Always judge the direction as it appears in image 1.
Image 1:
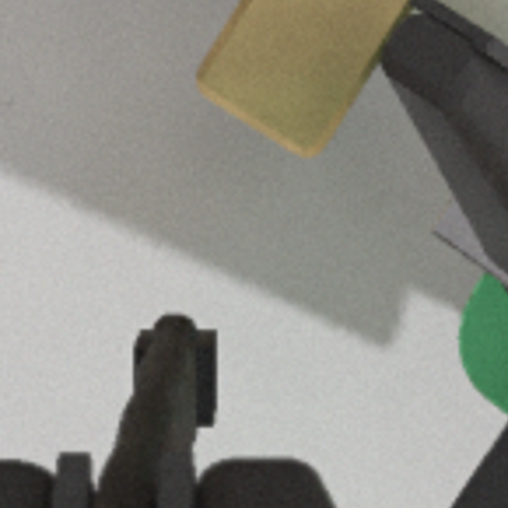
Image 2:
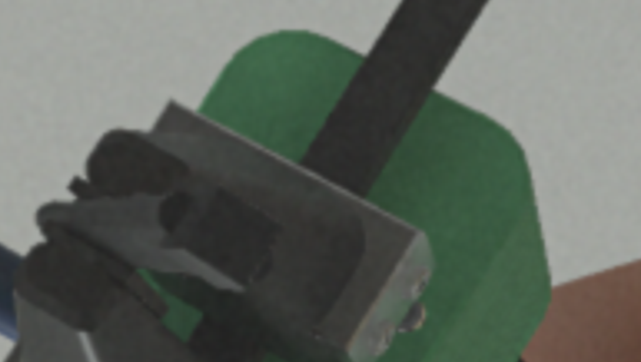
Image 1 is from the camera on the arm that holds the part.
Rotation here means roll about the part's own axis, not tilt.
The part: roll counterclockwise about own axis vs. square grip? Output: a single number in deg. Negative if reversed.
0.0
